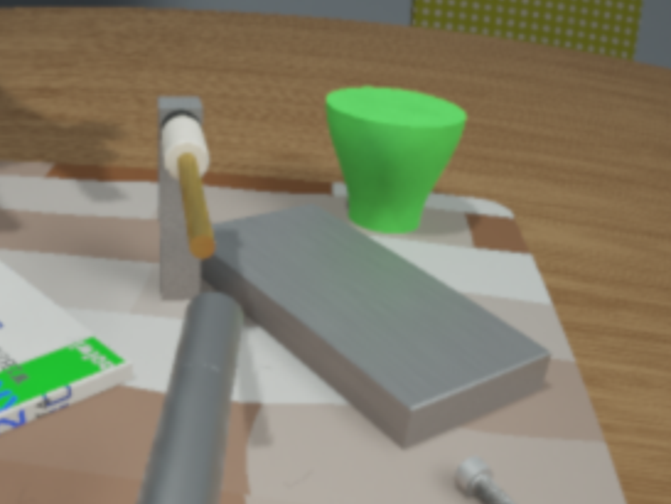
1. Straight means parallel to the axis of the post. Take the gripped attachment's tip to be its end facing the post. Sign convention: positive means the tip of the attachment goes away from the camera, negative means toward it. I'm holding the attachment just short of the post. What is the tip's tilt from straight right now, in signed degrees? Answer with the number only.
-5
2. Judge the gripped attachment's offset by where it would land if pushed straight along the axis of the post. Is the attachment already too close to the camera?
No
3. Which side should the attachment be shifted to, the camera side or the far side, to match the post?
The camera side, 2 mm.
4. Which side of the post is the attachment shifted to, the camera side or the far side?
The far side, 2 mm.
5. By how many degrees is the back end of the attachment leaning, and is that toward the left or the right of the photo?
12°, toward the left.
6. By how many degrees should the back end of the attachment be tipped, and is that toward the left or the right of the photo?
12°, toward the right.
